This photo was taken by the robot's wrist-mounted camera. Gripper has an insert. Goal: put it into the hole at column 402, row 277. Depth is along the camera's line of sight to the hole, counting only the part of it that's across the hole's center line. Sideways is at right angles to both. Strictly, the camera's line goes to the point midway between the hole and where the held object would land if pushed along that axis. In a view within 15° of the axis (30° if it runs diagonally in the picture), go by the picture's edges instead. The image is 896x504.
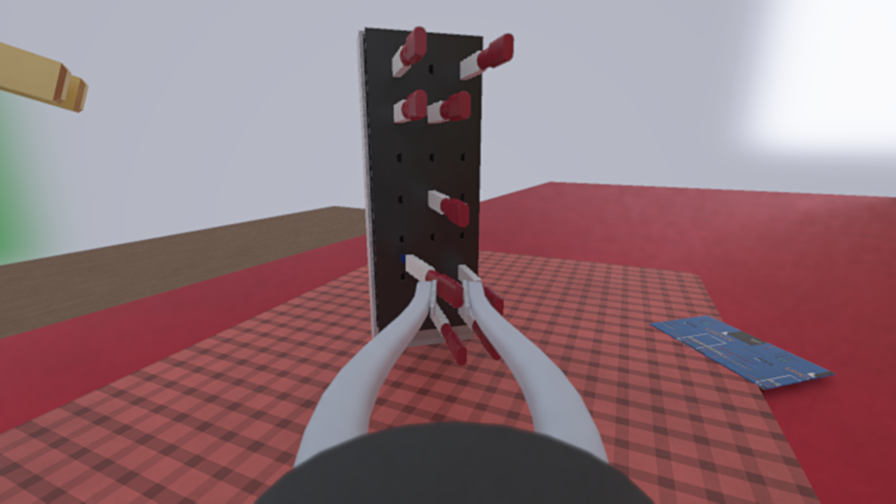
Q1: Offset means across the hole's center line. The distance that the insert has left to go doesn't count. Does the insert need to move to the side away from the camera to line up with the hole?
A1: Yes
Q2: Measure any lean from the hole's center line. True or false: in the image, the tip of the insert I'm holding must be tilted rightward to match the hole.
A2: True
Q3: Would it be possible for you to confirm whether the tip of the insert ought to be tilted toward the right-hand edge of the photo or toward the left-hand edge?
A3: It ought to be tilted toward the right-hand edge.
